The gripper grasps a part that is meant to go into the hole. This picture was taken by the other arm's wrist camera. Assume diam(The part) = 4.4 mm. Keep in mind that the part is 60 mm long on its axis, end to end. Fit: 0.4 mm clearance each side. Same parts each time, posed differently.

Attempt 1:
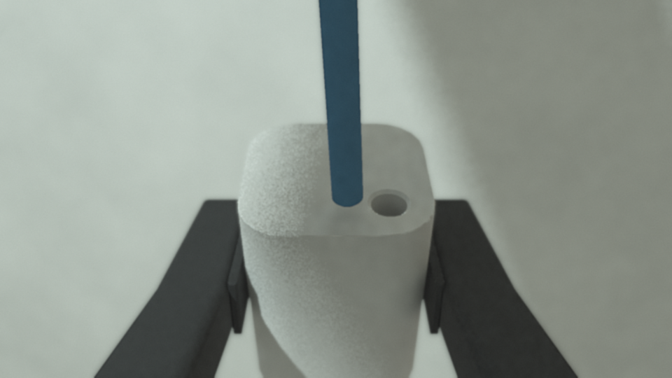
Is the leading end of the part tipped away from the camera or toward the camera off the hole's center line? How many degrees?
0.5 degrees toward
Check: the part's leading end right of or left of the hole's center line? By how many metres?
0.0058 m left
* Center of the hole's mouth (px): (389, 202)
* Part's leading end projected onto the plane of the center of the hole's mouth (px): (347, 211)

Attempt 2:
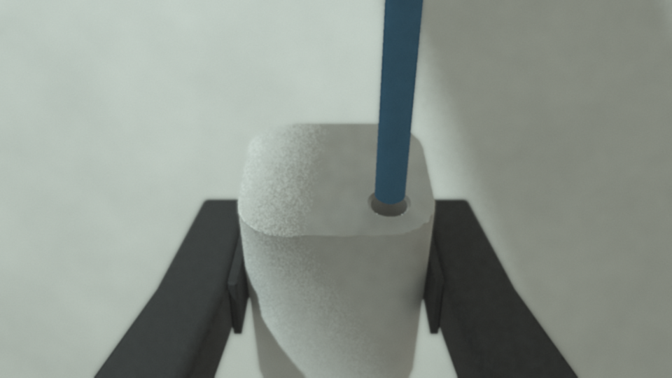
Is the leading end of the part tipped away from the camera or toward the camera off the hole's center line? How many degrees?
0.0 degrees
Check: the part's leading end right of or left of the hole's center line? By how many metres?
0.0000 m
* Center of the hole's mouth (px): (389, 202)
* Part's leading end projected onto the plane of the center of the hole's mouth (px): (389, 202)

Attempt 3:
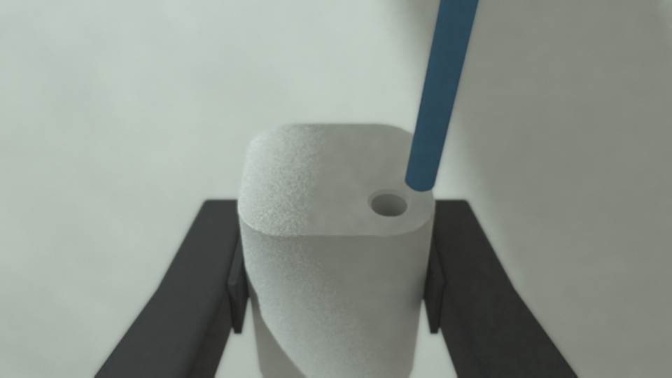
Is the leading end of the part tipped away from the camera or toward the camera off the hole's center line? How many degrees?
1.5 degrees toward
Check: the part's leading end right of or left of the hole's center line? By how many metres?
0.0040 m right
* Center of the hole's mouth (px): (389, 202)
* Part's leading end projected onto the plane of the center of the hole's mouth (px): (417, 198)

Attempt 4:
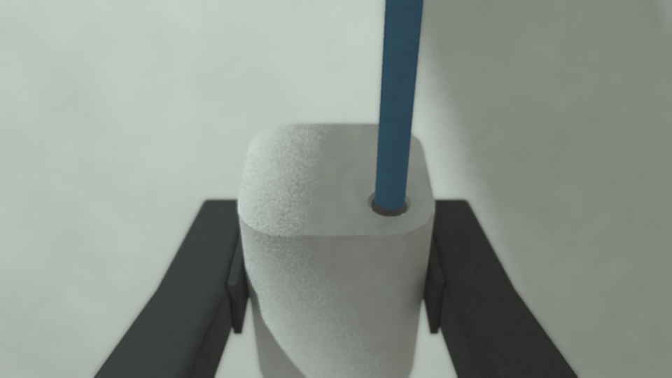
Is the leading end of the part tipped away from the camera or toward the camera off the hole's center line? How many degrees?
0.6 degrees toward
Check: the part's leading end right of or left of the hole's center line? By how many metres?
0.0001 m right
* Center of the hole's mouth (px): (389, 202)
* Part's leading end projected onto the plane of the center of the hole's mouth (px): (389, 203)
